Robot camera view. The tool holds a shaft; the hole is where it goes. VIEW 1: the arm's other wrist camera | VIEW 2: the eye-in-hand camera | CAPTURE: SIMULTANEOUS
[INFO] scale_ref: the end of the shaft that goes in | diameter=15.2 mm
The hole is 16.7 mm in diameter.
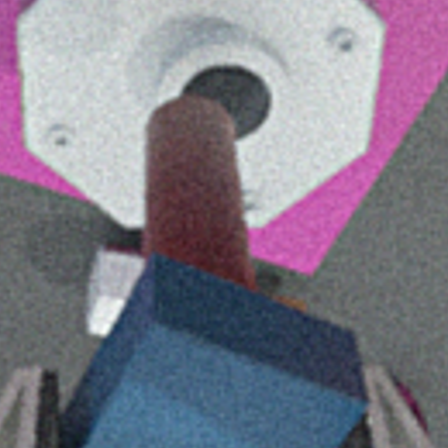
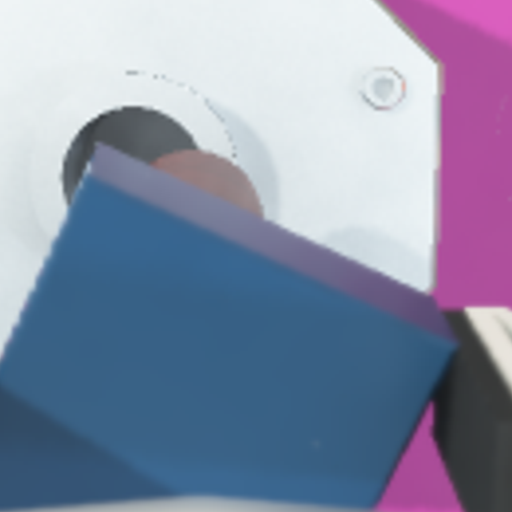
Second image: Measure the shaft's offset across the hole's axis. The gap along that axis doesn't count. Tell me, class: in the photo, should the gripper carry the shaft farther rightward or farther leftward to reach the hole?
It should carry it farther leftward.
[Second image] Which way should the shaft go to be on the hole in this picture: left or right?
left
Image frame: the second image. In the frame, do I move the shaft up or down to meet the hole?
up
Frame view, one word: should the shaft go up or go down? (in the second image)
up
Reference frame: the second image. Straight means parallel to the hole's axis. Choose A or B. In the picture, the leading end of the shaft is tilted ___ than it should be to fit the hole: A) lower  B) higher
B
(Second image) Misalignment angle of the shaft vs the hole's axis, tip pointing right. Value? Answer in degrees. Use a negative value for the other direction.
-1
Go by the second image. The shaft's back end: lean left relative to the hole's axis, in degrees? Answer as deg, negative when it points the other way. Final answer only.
-1
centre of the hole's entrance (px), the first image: (225, 104)
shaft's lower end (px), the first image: (188, 136)
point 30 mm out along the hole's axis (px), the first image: (237, 208)
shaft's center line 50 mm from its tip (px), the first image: (201, 315)
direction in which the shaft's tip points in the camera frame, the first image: [0.00, -0.59, 0.81]
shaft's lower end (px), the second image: (192, 219)
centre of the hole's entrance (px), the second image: (133, 178)
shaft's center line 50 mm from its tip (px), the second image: (189, 339)
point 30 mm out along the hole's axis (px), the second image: (119, 196)
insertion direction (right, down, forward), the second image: [0.01, -0.10, 0.99]
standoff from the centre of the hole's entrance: 15.2 mm
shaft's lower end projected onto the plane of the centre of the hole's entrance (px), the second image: (194, 208)
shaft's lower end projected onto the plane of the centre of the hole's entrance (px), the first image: (185, 87)
